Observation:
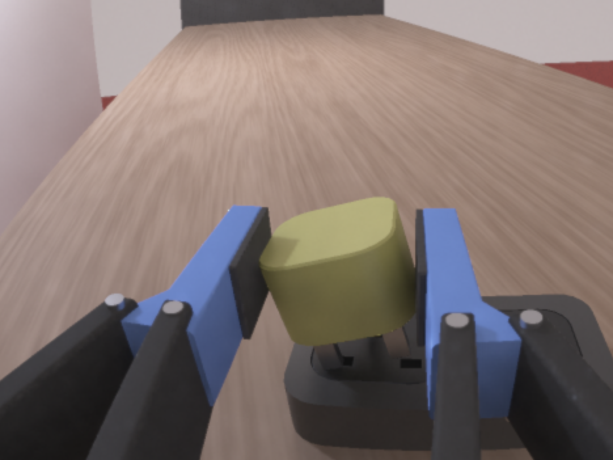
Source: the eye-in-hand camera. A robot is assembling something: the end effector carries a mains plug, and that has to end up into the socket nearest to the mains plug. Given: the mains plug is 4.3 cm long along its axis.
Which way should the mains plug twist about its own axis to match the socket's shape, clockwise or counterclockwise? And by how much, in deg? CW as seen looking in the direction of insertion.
clockwise, 2 degrees
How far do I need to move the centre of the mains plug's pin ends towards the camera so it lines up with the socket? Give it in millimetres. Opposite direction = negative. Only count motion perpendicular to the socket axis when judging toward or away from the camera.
-2.9
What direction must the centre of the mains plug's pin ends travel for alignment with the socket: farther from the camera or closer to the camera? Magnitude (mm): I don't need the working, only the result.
farther, 2.9 mm
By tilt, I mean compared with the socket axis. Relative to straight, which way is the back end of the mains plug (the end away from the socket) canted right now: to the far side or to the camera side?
Far side
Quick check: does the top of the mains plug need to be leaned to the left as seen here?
No.
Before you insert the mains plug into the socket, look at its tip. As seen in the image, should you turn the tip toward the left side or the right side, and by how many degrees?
The left side, 14 degrees
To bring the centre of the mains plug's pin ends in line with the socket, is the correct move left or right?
right
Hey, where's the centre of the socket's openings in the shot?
(378,343)
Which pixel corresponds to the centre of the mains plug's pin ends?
(369,342)
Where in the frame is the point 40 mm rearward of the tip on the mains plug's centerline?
(331,238)
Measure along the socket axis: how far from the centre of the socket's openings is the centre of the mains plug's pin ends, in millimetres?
3.0 mm
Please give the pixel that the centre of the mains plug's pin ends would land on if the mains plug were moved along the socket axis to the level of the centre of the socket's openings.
(369,349)
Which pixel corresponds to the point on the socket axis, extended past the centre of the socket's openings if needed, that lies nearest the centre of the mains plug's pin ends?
(378,336)
